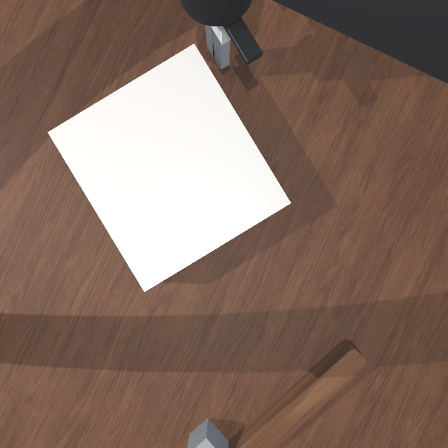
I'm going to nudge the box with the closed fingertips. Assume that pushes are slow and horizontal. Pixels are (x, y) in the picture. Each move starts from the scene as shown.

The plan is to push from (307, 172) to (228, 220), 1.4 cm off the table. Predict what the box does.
It slides, and turns clockwise by about 20° (seen from above).

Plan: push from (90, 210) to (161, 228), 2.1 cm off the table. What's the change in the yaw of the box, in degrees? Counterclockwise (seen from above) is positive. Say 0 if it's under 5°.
21

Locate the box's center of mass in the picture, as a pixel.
(173, 172)

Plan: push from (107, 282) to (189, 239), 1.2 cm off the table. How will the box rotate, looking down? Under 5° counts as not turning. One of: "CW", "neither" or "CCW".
CCW

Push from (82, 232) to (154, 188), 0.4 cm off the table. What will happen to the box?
It slides along with almost no turn.

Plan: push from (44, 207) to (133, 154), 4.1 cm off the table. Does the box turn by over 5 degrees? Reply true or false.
true

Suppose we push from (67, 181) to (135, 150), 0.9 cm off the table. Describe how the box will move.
It slides, and turns clockwise by about 15° (seen from above).

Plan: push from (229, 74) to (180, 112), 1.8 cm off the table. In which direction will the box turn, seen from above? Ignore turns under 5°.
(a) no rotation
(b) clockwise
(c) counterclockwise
c

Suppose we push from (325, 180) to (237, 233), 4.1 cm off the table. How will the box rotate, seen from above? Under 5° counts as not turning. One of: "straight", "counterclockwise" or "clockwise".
clockwise
